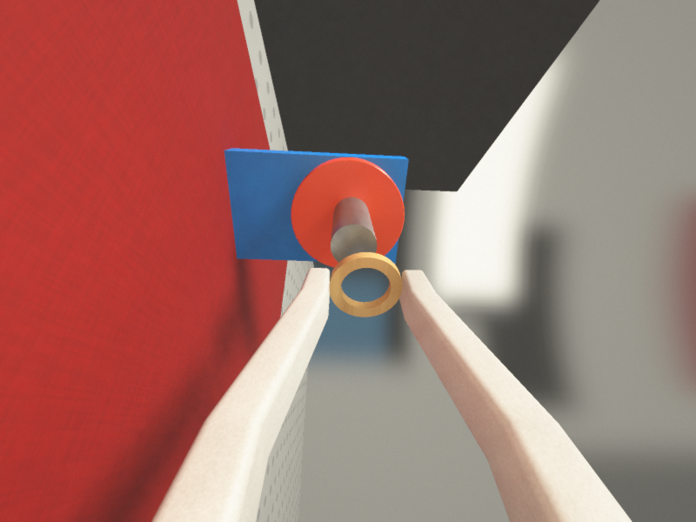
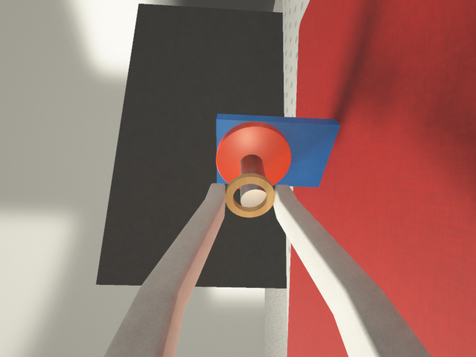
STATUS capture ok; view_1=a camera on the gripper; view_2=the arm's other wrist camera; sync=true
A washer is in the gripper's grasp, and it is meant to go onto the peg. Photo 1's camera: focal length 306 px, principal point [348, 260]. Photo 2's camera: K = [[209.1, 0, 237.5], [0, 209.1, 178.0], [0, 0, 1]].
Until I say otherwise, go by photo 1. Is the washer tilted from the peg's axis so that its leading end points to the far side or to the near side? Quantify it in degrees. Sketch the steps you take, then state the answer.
If it were straight, the washer would be seen about 30° from end-on
It's seen about 35° from end-on
Its back end leans 35 - 30 = 5° to the far side, so its leading end points to the near side
Final answer: Near side, 5°
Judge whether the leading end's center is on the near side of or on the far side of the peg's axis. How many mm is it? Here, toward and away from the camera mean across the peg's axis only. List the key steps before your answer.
Photo 1: leading end at [365, 282], peg at [353, 246]
Photo 2: leading end at [249, 194], peg at [255, 200]
Let g be the gap along the axis, d the offset away from photo 1's camera, and s the offset to the right in photo 1
s ≈ 3.5 mm
In photo 1 it looks 17.7 mm out along the axis: 0.39 g + 0.92 d - 0.03 s = 17.7
In photo 2 it looks -5.1 mm out along the axis: 0.67 g - 0.74 d - 0.01 s = -5.1
Solving: g = 9.4 mm, d = 15.4 mm
Final answer: Far side, 15.4 mm
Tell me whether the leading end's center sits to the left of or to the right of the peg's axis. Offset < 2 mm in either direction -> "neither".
Right
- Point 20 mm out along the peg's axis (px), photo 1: [355, 264]
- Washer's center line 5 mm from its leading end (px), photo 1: [365, 288]
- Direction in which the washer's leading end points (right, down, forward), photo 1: [-0.01, -0.51, 0.86]
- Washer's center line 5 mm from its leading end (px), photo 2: [250, 198]
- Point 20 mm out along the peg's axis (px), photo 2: [257, 220]
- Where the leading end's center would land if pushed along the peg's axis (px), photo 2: [249, 185]
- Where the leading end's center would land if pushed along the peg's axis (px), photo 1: [363, 273]
